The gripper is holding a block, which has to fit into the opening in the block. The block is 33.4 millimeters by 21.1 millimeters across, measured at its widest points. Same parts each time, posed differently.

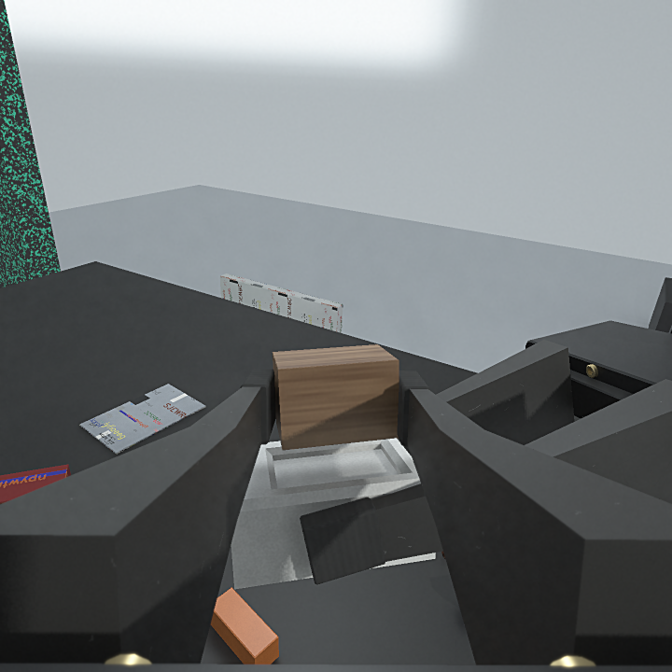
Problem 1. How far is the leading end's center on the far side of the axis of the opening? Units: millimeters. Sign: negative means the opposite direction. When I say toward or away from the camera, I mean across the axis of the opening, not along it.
-0.1
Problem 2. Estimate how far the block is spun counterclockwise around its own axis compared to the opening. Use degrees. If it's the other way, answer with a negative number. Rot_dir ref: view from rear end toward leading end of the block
0
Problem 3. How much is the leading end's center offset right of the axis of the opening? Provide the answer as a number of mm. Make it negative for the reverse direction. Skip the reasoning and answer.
0.4
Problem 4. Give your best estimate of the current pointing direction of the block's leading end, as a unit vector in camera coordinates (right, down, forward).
[0.03, 0.98, 0.20]

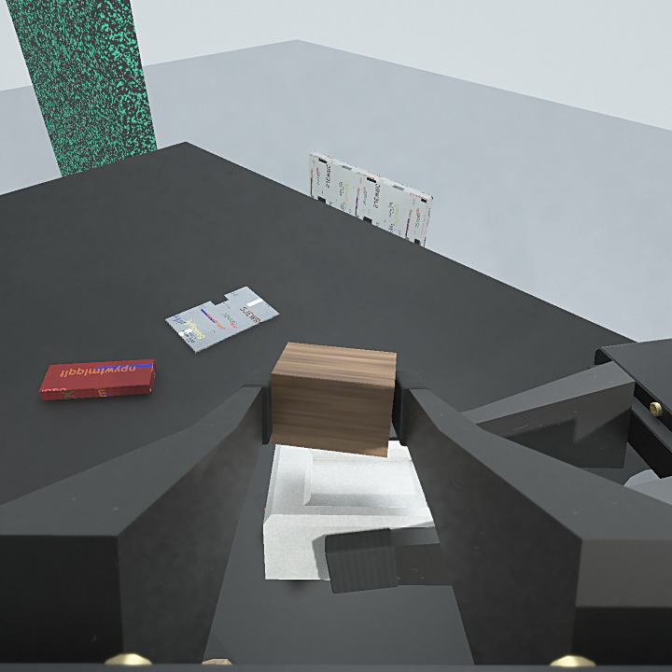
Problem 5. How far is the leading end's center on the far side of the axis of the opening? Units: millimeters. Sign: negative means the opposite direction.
-2.5
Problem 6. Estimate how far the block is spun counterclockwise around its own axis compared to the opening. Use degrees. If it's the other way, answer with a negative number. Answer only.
-8
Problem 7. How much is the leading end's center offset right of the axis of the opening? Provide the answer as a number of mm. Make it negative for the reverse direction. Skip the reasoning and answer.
-11.2
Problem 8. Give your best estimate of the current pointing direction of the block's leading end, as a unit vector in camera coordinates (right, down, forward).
[-0.05, 0.92, 0.40]

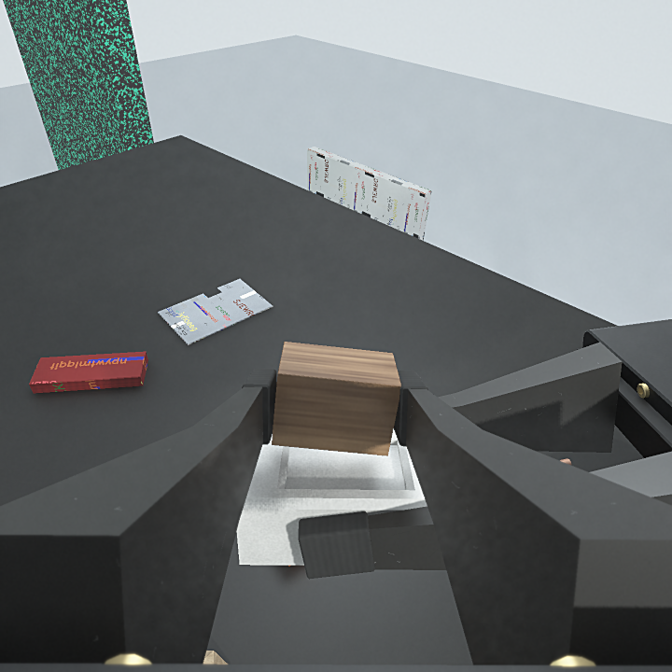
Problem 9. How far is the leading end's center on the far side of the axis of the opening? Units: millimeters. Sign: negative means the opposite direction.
-0.7
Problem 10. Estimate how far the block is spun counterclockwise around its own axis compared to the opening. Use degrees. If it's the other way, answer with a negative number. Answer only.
0
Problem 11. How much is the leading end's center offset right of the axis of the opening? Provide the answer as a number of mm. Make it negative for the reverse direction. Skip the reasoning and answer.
-4.9
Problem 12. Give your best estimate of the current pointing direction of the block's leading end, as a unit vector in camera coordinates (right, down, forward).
[-0.12, 0.91, 0.39]

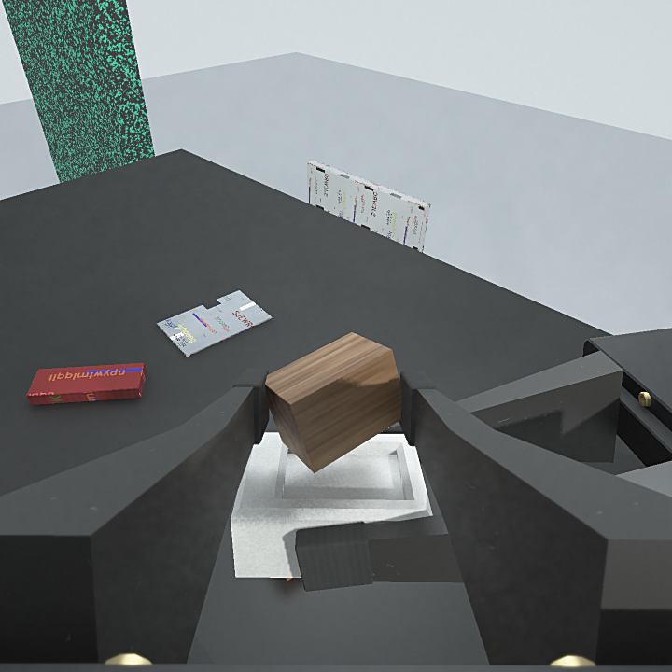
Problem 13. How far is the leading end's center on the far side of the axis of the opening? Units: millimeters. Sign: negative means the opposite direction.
2.6
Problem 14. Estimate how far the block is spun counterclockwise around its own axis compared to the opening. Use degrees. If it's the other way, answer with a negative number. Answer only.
31
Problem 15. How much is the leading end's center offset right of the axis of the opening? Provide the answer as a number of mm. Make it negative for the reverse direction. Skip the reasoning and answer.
-0.1
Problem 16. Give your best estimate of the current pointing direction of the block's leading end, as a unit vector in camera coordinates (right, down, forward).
[0.26, 0.88, 0.40]

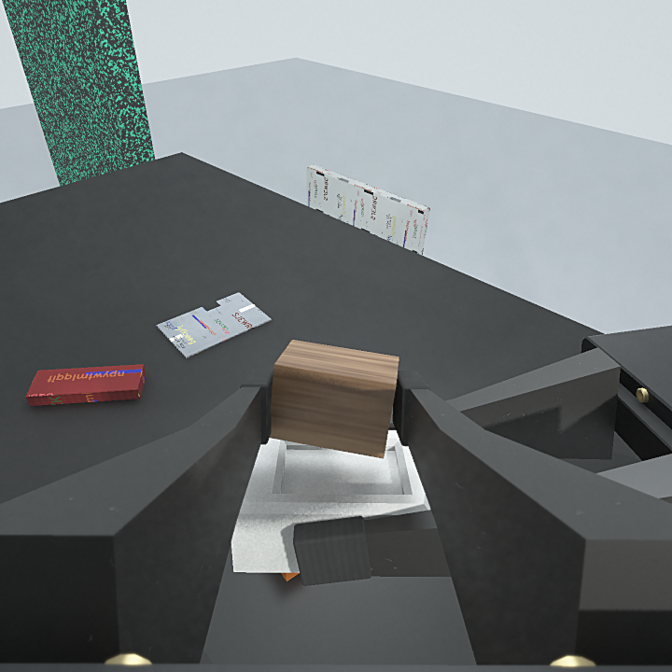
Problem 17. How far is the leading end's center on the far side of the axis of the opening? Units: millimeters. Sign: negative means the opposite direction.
0.8
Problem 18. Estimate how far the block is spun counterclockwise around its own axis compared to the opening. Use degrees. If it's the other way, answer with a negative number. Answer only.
-10
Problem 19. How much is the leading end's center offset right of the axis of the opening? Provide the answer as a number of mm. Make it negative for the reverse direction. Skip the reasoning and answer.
-3.4
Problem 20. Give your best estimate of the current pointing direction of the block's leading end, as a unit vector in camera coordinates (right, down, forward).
[-0.11, 0.94, 0.33]

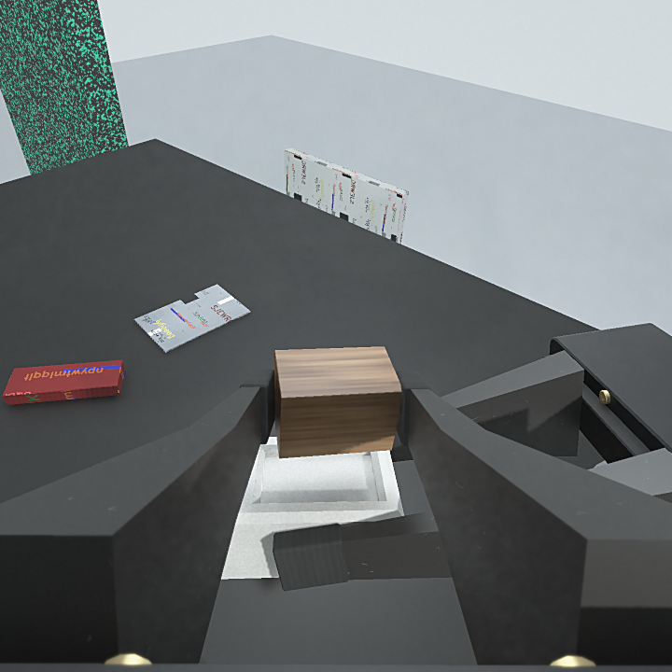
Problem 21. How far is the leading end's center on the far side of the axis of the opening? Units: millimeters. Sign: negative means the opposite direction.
0.2
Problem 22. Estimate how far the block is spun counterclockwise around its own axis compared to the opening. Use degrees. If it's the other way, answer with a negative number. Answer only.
8
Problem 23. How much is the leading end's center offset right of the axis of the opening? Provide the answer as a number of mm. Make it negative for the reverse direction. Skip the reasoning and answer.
3.5
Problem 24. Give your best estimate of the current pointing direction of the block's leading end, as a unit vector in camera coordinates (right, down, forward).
[-0.09, 0.82, 0.56]

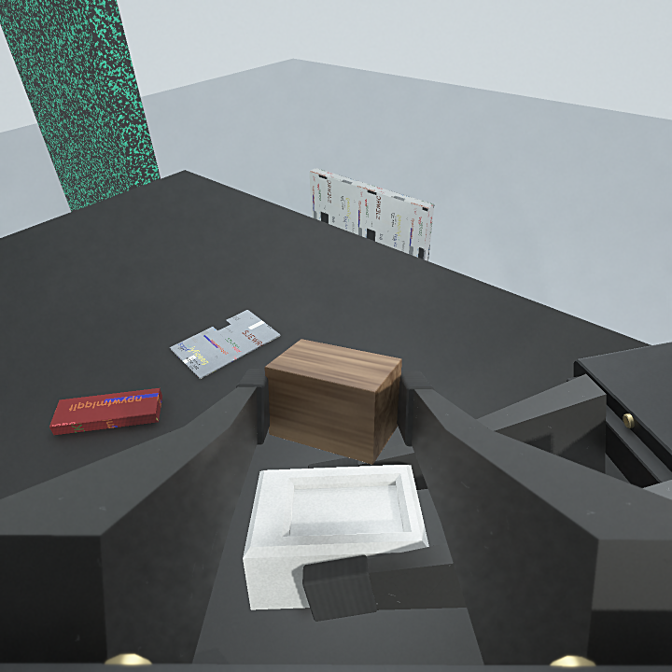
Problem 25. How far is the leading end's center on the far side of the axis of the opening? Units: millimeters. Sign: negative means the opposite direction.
-2.5
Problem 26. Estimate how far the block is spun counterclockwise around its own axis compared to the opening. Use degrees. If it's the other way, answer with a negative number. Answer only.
-26
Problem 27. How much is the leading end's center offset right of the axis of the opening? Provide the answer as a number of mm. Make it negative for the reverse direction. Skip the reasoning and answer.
-2.3
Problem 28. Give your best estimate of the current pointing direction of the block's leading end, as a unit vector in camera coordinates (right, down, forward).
[0.00, 0.91, 0.40]
